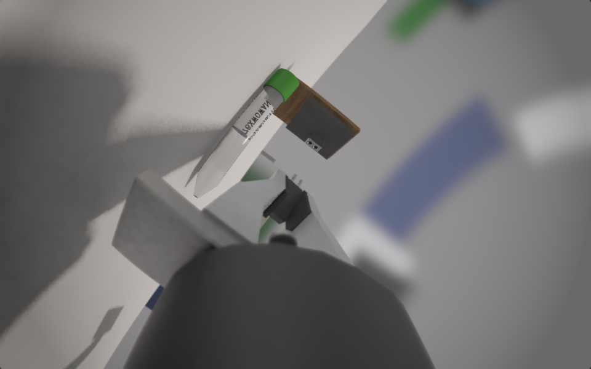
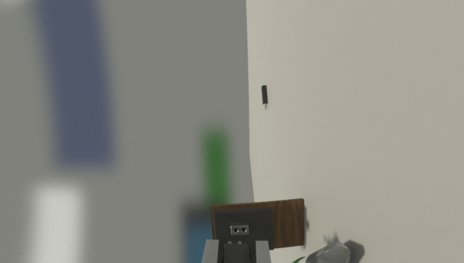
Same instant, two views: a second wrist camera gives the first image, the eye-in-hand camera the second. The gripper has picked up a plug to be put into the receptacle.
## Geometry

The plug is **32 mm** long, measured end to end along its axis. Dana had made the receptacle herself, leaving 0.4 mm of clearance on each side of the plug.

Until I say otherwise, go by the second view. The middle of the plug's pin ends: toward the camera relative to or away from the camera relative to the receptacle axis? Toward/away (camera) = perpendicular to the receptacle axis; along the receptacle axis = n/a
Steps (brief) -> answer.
The second view: tip at (234, 242), receptacle at (239, 230)
The first view: tip at (298, 177), receptacle at (312, 145)
Let g be the gap along the axis, d the offset away from the second view's camera, and s the offset to the right in the second view
s ≈ -2.9 mm
In the second view it looks 6.7 mm out along the axis: 0.35 g + 0.94 d + 0.02 s = 6.7
In the first view it looks 21.6 mm out along the axis: 0.64 g - 0.74 d - 0.2 s = 21.6
Solving: g = 28.8 mm, d = -3.5 mm
Answer: Toward
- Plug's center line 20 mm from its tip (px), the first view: (284, 200)
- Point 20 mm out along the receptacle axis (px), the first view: (303, 163)
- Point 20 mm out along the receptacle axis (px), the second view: (240, 242)
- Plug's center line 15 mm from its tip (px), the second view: (236, 255)
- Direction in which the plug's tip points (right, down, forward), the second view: [-0.03, 0.04, 1.00]
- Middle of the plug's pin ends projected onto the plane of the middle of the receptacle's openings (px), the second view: (235, 225)
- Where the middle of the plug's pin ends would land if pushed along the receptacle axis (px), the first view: (312, 150)
